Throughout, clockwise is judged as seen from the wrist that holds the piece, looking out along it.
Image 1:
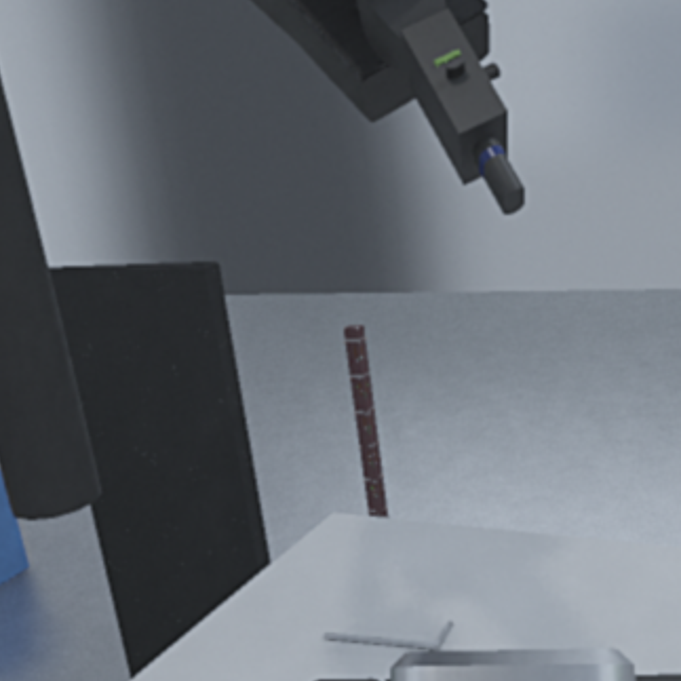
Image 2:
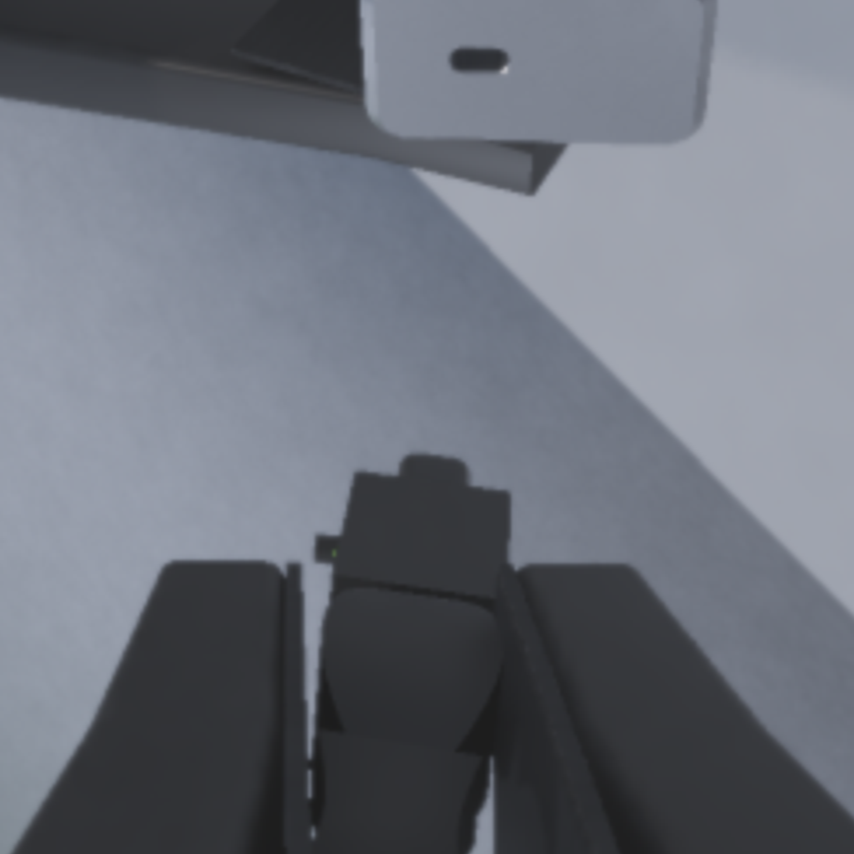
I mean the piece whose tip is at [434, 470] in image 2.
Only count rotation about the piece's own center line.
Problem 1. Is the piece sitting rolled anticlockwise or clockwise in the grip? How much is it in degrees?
4° clockwise
